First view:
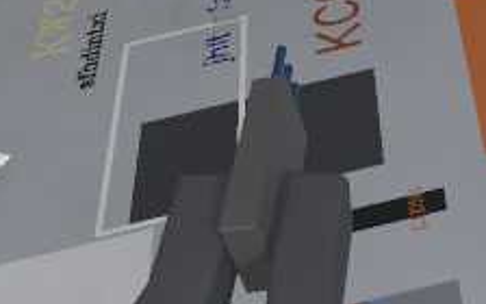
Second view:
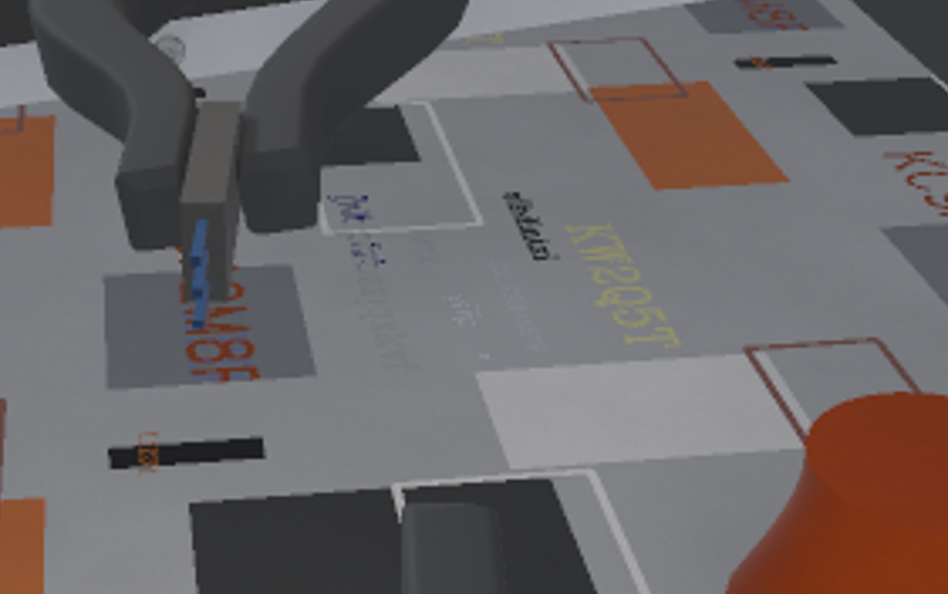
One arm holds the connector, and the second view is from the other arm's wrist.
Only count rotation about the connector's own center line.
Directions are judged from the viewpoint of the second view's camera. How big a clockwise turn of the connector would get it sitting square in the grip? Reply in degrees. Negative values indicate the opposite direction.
-9
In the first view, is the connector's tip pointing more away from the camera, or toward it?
away
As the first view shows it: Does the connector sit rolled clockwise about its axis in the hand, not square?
no
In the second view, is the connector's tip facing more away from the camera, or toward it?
toward
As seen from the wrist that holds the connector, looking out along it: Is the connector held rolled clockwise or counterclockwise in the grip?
counterclockwise
